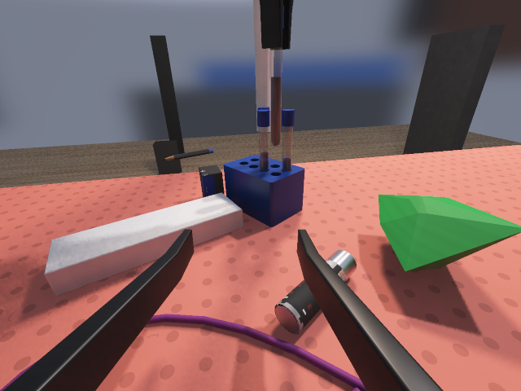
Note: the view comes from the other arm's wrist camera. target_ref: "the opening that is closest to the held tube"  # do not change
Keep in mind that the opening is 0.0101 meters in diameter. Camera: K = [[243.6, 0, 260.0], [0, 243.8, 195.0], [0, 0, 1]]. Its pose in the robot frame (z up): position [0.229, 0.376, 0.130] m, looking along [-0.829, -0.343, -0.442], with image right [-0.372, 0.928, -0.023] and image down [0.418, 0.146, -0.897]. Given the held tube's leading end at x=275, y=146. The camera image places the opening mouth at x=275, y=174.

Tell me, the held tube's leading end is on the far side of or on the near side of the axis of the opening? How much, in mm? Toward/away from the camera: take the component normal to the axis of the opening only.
Hard to tell from this view: somewhere between 3.0 mm to the near side and 8.0 mm to the far side. I'd look again from closer, or from another side.
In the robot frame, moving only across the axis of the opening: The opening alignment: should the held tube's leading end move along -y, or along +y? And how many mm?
0.3 mm +y
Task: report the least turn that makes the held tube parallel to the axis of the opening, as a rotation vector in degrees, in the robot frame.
[0, 0, 0]
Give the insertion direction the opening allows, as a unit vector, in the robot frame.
[0.00, 0.00, -1.00]
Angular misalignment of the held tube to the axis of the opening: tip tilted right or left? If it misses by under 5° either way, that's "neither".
neither
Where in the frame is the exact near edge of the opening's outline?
x=275, y=176
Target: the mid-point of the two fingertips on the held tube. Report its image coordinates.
x=276, y=48
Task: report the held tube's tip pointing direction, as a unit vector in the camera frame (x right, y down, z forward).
[0.03, 0.90, 0.44]
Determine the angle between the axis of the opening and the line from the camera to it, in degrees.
69
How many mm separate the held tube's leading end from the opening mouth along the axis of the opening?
26.5 mm
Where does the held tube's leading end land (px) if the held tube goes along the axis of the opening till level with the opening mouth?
x=275, y=174
